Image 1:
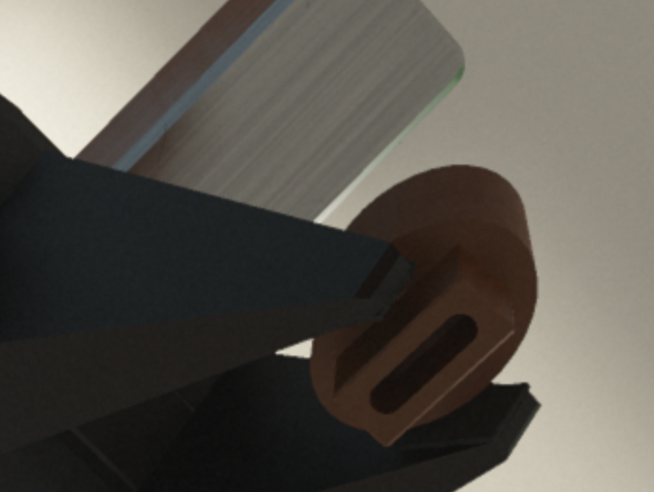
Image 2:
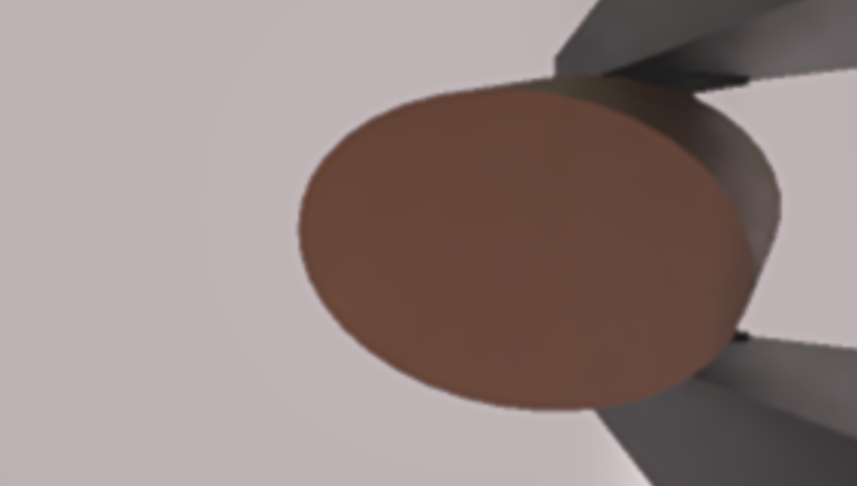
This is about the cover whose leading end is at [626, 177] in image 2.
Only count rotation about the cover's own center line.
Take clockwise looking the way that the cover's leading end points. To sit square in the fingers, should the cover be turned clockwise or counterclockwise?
Counterclockwise

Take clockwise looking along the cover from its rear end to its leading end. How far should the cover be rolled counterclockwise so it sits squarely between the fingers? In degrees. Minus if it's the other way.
6
